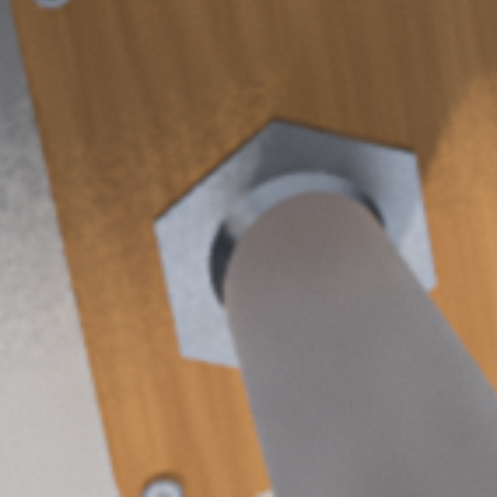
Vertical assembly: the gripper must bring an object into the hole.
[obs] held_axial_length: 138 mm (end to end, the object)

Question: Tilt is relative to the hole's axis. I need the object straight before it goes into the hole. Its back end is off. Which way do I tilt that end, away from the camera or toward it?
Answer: Away from the camera.
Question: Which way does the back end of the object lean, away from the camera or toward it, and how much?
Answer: Toward the camera, 21 degrees.
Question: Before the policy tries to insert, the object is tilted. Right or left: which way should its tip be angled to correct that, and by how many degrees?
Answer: Right, 6 degrees
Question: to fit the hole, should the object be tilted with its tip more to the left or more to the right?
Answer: right
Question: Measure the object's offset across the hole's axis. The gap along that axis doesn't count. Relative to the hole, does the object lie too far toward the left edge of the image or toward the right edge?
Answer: It lies too far toward the right edge.
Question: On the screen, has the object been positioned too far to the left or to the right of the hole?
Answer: It has been positioned too far to the right.
